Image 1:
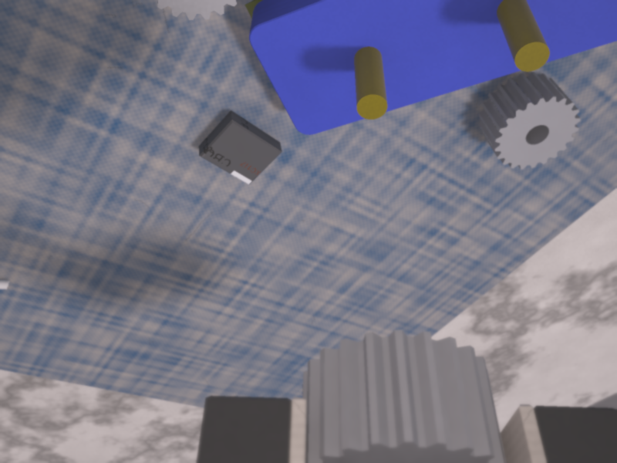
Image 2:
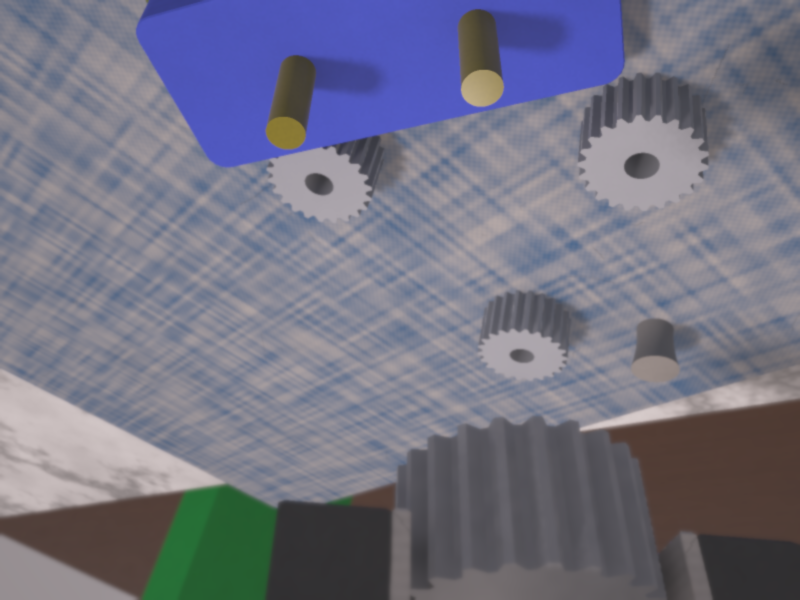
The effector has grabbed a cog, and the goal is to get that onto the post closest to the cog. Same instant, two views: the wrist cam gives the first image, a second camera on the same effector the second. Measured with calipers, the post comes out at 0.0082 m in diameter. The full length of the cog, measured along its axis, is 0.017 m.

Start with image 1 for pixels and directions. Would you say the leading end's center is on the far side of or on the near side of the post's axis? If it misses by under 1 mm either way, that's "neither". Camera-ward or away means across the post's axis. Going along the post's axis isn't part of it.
Near side

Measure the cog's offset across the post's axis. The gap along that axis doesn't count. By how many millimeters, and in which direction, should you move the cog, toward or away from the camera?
4.7 mm away from the camera

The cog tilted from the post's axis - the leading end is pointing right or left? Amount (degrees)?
0 deg
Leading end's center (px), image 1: (393, 377)
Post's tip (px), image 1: (372, 107)
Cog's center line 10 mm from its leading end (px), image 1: (398, 436)
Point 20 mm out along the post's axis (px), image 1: (376, 158)
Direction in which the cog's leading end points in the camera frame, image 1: [0.02, -0.76, 0.66]
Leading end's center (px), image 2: (515, 480)
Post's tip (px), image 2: (482, 88)
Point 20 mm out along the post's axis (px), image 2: (488, 153)
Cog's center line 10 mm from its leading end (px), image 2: (522, 558)
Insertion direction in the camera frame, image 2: [0.02, -0.76, 0.66]
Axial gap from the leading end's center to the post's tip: 79.9 mm
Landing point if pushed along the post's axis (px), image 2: (482, 109)
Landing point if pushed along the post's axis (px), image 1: (370, 92)
